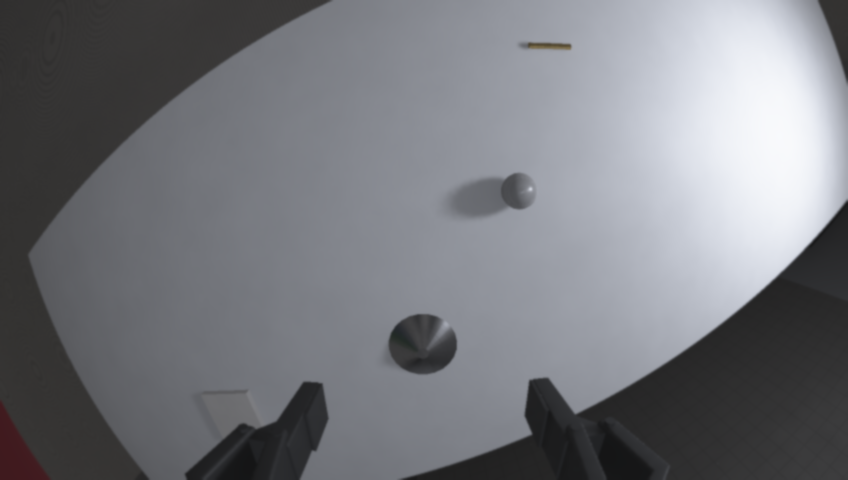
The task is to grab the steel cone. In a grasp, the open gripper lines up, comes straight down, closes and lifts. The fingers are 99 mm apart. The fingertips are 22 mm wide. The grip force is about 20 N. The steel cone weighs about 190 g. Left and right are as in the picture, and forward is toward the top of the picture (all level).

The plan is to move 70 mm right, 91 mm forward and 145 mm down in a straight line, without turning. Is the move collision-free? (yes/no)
yes
